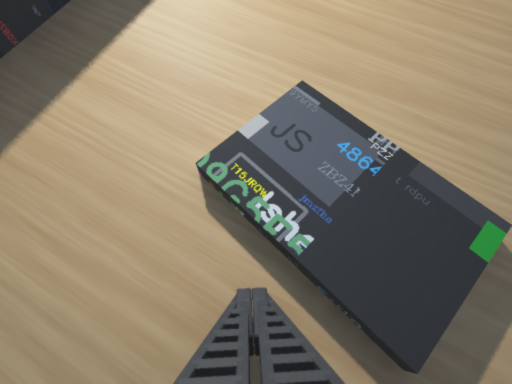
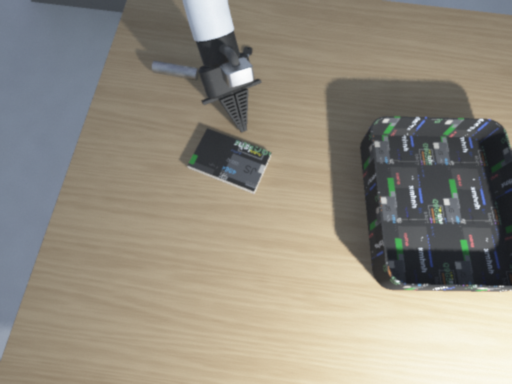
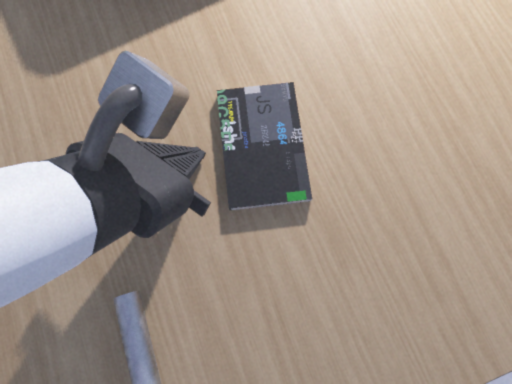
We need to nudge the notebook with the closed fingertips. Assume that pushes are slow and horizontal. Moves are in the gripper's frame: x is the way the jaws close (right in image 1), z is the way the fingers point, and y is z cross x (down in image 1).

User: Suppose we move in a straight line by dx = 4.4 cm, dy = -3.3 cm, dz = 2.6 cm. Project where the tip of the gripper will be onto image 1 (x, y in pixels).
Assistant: (335, 202)

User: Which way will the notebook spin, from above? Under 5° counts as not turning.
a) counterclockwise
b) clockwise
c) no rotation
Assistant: c

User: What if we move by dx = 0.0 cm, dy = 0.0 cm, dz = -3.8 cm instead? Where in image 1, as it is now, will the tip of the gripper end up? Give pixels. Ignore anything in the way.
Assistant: (254, 367)
